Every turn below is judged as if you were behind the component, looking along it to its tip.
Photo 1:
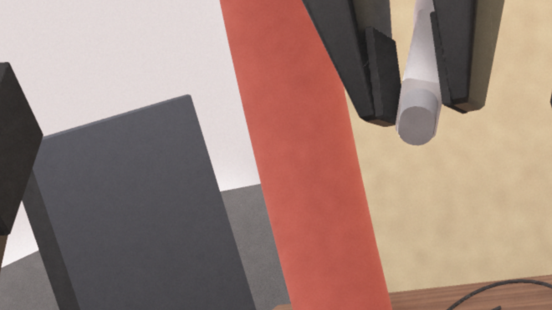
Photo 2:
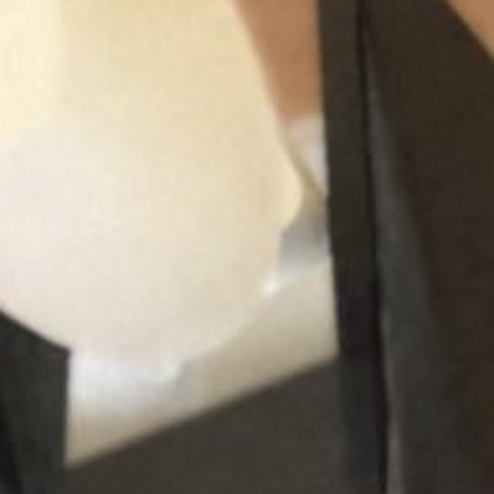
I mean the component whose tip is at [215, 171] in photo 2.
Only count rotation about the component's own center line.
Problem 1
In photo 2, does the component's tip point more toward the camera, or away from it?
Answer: Away
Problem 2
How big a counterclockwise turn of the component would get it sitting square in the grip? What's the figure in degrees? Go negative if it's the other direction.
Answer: -26
